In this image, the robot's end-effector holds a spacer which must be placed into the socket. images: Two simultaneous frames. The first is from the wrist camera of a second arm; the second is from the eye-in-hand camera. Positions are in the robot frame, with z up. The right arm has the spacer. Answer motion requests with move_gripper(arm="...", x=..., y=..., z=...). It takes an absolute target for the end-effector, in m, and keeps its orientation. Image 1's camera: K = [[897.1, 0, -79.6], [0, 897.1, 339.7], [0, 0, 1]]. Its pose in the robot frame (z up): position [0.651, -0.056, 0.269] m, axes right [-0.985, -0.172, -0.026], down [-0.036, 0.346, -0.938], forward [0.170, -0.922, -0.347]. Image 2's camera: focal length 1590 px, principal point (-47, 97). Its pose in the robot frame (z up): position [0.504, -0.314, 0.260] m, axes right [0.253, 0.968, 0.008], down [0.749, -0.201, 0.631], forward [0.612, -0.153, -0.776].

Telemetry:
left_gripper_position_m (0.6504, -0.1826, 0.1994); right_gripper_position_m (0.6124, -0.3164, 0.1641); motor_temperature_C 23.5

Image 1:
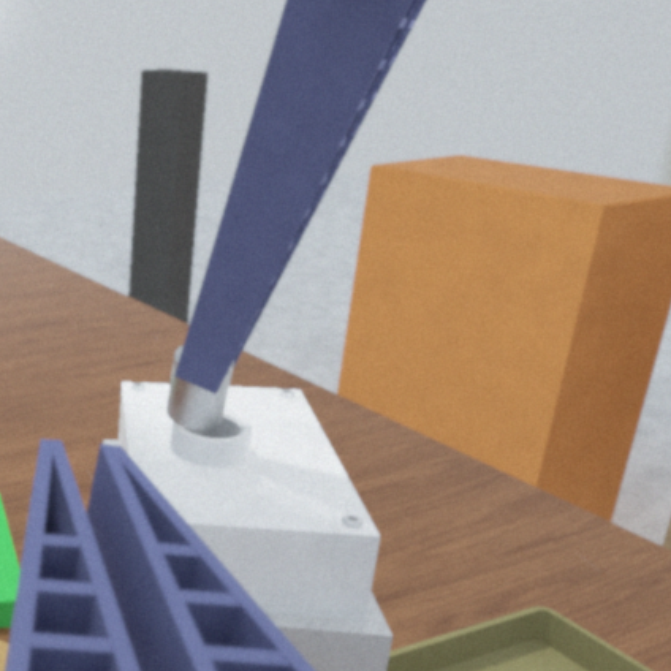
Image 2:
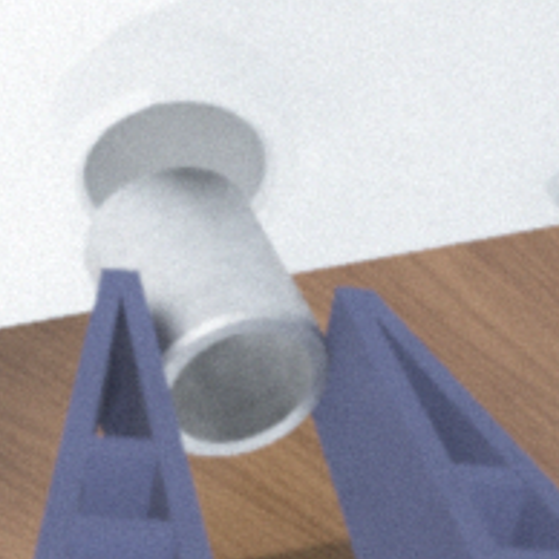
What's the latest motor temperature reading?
23.5 C
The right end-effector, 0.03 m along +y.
move_gripper(arm="right", x=0.6124, y=-0.2864, z=0.1641)
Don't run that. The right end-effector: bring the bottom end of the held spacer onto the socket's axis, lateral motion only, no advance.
move_gripper(arm="right", x=0.6071, y=-0.3144, z=0.1641)
